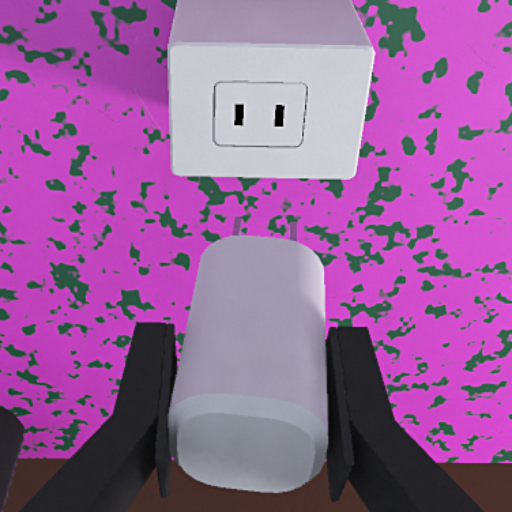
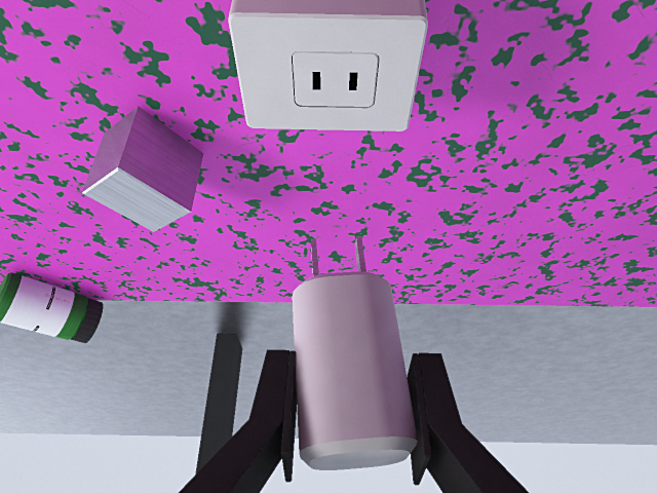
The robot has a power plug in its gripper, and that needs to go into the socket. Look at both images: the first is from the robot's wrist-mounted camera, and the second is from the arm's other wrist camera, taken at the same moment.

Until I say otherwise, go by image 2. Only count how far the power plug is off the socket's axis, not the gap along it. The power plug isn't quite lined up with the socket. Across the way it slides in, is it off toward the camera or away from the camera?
away

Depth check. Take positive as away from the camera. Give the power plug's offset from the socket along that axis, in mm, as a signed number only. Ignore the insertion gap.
+4.6

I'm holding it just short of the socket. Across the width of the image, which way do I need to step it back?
To the left.

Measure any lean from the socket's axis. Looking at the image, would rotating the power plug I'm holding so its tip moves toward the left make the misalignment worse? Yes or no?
Yes

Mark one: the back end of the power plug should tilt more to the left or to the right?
left

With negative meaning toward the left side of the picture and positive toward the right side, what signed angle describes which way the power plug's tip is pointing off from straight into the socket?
-5.7°
